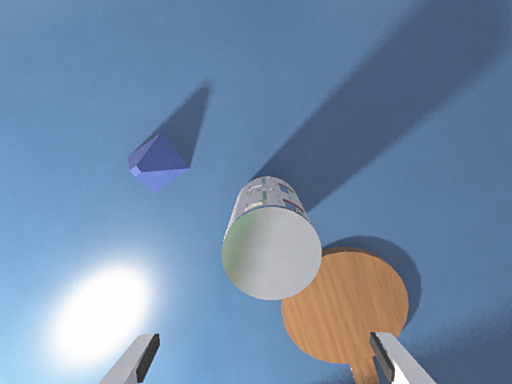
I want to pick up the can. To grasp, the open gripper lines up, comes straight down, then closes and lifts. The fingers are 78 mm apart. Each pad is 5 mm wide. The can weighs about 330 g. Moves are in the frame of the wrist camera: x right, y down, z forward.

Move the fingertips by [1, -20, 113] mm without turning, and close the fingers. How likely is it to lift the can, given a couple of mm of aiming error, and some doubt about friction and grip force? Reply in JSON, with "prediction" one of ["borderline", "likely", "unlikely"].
{"prediction": "borderline"}

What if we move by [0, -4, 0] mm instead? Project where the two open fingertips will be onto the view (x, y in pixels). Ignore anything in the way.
[160, 329] and [369, 327]

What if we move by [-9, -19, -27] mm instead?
[95, 319] and [373, 317]

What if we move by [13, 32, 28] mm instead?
[206, 377] and [374, 376]
